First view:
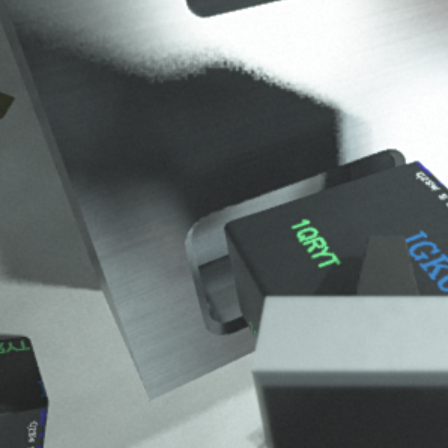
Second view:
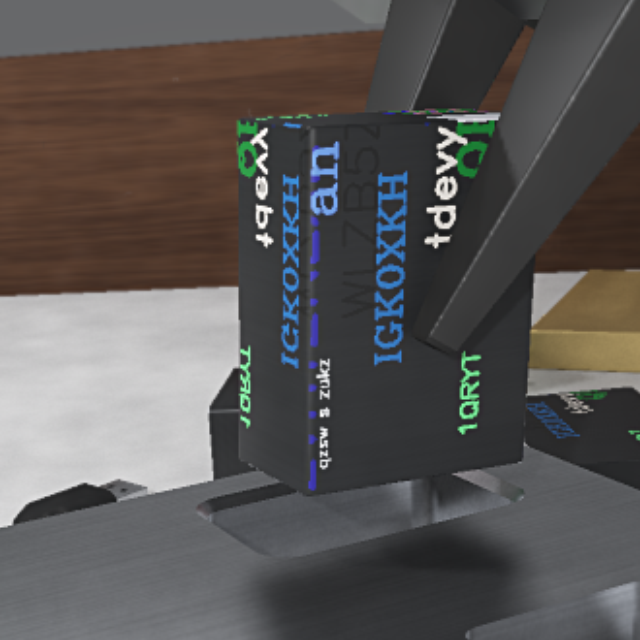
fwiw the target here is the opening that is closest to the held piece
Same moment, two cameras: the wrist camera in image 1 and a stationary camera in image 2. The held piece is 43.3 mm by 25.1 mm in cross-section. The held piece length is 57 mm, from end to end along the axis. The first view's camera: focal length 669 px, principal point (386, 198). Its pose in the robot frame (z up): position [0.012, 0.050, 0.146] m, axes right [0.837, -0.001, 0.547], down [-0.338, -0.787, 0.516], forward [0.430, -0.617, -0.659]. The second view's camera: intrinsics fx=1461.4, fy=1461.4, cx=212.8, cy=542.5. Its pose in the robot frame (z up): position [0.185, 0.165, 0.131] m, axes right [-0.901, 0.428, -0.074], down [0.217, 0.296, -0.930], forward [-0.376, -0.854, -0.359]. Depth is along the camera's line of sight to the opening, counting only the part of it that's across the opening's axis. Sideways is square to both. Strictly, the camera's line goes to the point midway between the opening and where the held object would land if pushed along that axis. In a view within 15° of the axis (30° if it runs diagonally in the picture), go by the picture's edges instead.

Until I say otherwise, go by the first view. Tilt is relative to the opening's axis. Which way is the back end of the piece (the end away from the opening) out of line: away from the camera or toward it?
Toward it
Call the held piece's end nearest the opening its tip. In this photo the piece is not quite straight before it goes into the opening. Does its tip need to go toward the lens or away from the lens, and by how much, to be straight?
Toward the lens, 2°
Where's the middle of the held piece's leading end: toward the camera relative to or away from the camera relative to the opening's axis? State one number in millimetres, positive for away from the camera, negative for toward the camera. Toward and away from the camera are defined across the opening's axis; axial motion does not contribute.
-8
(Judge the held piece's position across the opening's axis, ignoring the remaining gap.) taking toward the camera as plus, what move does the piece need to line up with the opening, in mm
-8 mm
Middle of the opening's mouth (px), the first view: (308, 242)
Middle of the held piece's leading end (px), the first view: (330, 235)
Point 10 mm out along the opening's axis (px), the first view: (330, 267)
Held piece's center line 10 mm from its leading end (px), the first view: (352, 264)
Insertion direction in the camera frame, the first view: [-0.55, -0.52, 0.66]
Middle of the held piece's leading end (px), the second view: (380, 460)
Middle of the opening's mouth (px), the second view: (358, 500)
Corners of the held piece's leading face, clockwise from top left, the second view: (236, 459), (444, 428), (526, 462), (305, 498)
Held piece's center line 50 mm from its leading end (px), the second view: (388, 164)
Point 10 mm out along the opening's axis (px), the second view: (356, 448)
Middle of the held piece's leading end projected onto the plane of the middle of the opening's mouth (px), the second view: (382, 515)
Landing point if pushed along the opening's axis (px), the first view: (308, 210)
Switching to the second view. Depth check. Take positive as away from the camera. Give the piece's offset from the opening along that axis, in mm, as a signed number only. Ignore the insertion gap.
-8
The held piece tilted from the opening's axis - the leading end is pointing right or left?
Left
